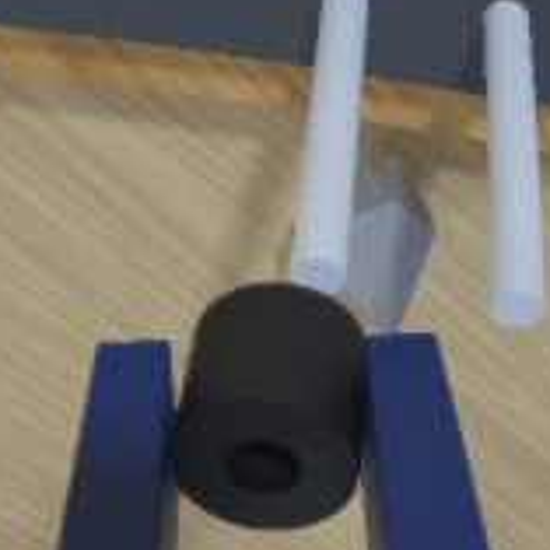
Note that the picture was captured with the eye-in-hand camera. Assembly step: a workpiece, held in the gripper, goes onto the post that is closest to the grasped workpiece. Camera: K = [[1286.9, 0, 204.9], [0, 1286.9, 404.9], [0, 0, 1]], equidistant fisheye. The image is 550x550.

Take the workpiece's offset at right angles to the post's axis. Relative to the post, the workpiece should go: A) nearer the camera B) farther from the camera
A
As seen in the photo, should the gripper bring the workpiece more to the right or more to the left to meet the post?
It should bring it more to the right.
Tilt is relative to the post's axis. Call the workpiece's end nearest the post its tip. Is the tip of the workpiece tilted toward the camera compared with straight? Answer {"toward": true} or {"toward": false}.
{"toward": false}
